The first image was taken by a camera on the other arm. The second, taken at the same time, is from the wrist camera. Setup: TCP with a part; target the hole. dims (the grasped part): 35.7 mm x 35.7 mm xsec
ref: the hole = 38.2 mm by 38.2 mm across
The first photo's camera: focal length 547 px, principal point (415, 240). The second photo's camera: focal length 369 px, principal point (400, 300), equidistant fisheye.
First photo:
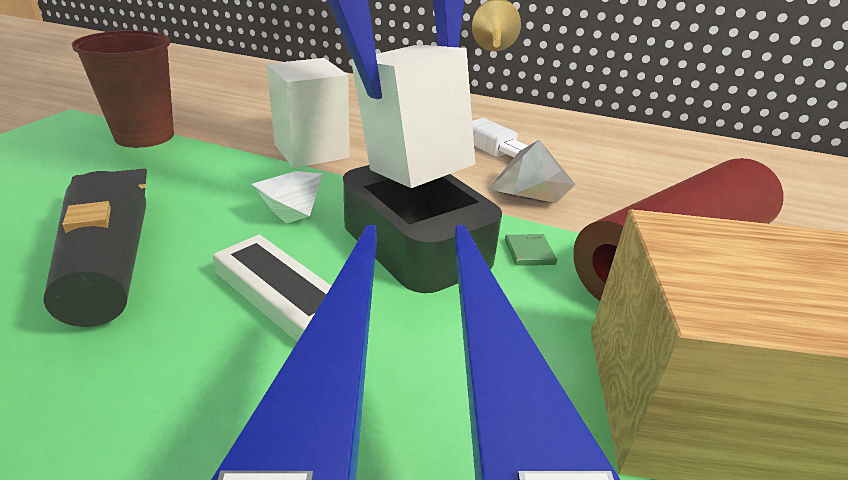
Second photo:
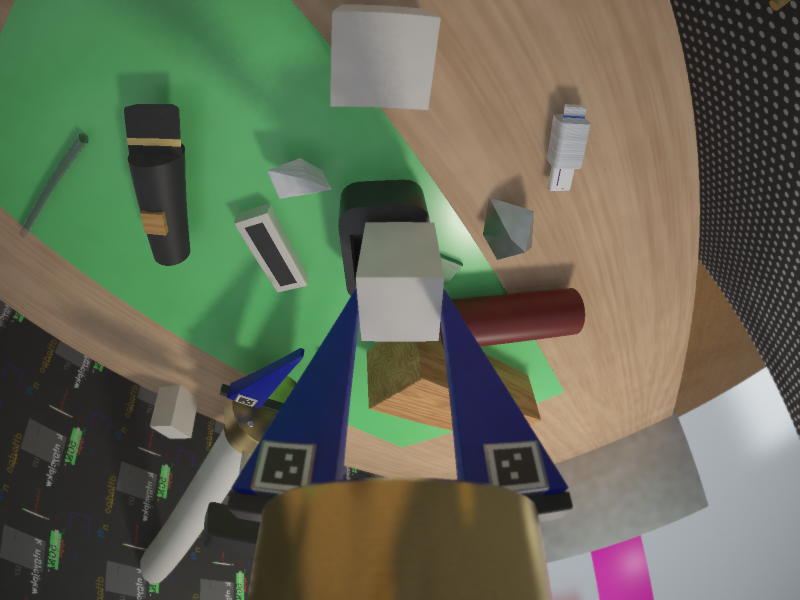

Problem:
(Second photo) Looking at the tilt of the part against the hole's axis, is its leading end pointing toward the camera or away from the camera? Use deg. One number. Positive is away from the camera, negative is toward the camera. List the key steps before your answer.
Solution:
If it were straight, the part would be seen about 42° from end-on
It's seen about 30° from end-on
Its rear end leans 42 - 30 = 12° toward the camera, so its leading end points away from the camera
Final answer: 12

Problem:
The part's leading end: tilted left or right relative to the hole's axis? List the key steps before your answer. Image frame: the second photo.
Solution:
Leading end at (400, 251)
50 mm back along its center line: (400, 310)
If it were straight, that would be at (408, 324)
The difference has a component of 7.7 px left
At about 2.26 px/mm, that's 7.7 / 2.26 = 3.4 mm
Its rear end leans asin(3.4 / 50) = 4° that way, so its leading end points right
Final answer: right

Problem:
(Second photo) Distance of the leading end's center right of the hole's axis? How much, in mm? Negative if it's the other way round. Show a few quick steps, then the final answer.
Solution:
Leading end at (400, 251), hole at (385, 258)
Gap along the axis ≈ 6.9 mm
Pushed straight in, it lands at (398, 243)
Its miss has a component of 15.0 px right
Scale that way ≈ 1.76 px/mm
Offset = 15.0 / 1.76 = 8.5 mm
Final answer: 8.5

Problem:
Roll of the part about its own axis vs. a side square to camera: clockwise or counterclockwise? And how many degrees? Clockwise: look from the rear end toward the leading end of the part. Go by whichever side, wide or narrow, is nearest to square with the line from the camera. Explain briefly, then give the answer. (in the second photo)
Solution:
Across its leading end, its midline runs from (367, 251) to (432, 251)
Square to the camera, that would run from (367, 251) to (432, 251)
So it's rolled about 0°
Final answer: 0°

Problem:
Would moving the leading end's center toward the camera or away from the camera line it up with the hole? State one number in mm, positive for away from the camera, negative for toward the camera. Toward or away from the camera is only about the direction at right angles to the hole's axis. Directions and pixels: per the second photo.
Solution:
10.5

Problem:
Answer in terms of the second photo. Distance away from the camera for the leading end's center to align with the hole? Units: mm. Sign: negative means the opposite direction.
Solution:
10.5
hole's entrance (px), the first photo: (420, 194)
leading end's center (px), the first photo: (421, 167)
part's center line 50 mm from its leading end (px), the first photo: (407, 56)
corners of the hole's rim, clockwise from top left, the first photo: (363, 186), (430, 168), (479, 202), (409, 224)
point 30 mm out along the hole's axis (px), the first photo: (424, 132)
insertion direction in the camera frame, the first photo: [-0.05, 0.83, 0.56]
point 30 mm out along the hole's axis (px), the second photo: (388, 297)
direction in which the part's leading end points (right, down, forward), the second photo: [0.00, -0.61, 0.79]
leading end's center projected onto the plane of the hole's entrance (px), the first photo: (420, 180)
